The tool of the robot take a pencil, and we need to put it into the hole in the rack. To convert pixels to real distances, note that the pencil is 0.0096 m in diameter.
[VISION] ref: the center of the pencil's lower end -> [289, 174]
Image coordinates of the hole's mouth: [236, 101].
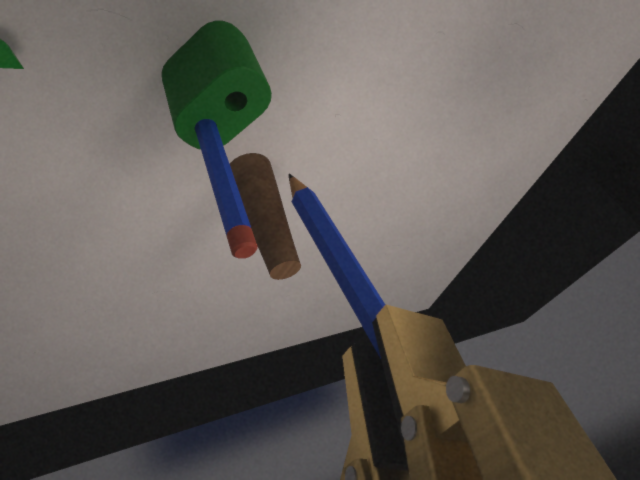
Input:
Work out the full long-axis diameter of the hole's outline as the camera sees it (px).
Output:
23 px

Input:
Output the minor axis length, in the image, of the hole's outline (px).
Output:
19 px

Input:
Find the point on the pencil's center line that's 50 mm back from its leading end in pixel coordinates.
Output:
[345, 267]

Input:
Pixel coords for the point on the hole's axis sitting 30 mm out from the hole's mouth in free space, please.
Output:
[254, 147]

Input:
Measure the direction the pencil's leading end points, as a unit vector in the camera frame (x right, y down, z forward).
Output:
[-0.41, -0.70, 0.59]

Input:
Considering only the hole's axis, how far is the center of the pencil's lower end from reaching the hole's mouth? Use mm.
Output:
44.1 mm

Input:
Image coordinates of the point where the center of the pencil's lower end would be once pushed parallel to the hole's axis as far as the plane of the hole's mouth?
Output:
[259, 106]

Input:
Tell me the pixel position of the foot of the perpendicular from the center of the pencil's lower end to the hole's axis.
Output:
[263, 171]

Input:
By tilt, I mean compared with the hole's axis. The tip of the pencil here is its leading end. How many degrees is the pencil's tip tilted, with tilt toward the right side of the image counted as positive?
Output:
-5°

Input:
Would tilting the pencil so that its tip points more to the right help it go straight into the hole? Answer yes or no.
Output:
yes

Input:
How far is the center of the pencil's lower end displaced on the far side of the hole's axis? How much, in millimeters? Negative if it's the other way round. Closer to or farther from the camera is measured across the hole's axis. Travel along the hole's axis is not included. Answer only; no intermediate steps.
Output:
7.1

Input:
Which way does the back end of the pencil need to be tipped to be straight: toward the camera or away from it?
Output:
The back end needs to be tipped away from the camera.
